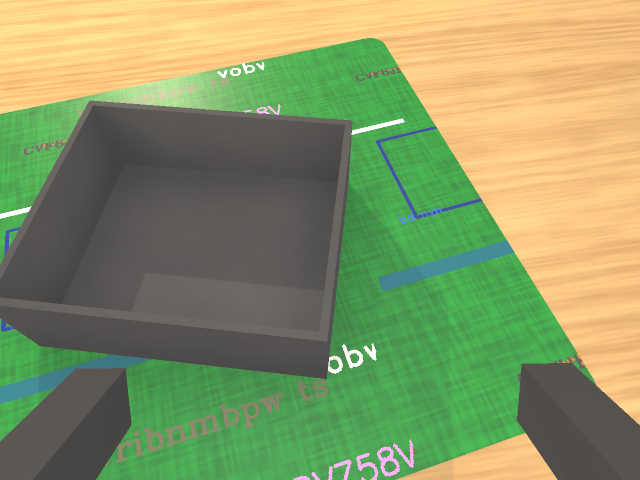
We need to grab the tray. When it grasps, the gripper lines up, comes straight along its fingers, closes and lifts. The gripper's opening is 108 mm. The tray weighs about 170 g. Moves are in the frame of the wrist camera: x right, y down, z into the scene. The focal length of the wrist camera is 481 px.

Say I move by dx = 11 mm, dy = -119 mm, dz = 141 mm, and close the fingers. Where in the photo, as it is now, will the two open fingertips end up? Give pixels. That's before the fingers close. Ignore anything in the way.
[247, 108] and [436, 105]

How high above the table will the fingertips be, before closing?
65 mm

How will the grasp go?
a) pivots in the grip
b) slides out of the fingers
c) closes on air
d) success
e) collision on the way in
c

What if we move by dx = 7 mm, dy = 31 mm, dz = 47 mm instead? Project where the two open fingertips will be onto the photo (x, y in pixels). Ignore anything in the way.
[199, 435] and [486, 432]

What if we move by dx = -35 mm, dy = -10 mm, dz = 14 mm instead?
[34, 348] and [385, 344]

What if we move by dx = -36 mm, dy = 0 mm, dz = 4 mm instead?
[9, 390] and [386, 386]
